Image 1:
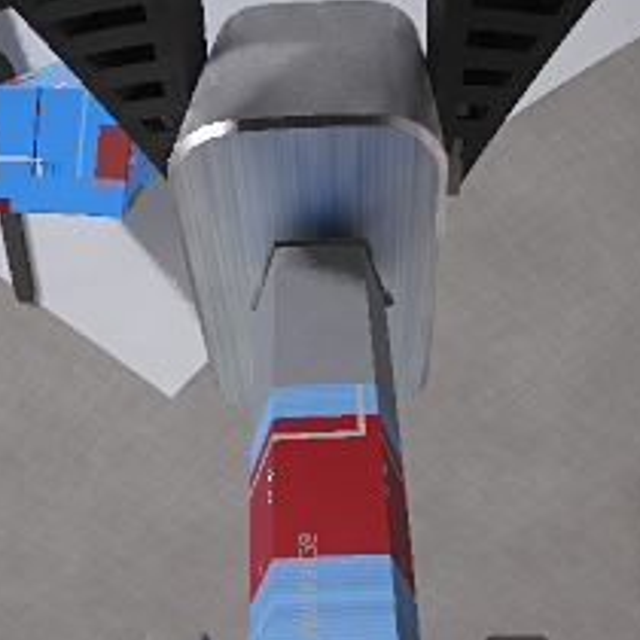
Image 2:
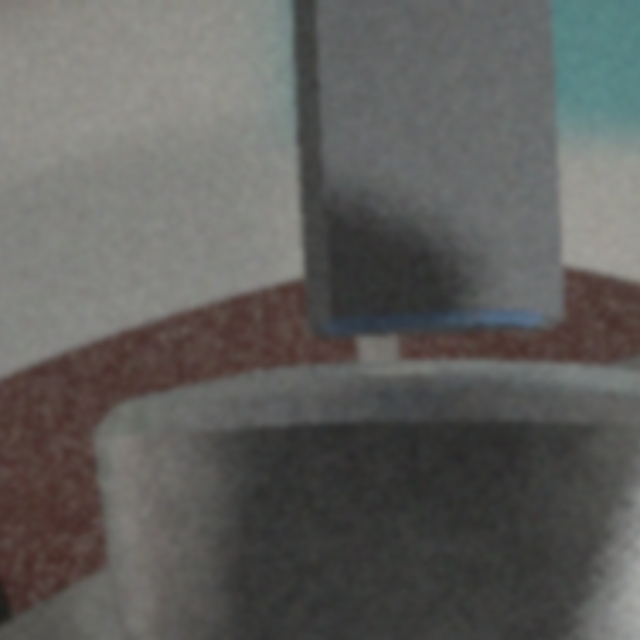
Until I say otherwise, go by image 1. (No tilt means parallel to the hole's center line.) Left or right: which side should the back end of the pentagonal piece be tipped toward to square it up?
Left

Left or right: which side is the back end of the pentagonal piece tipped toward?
Right

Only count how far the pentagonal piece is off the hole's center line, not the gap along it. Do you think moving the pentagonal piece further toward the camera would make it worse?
Yes
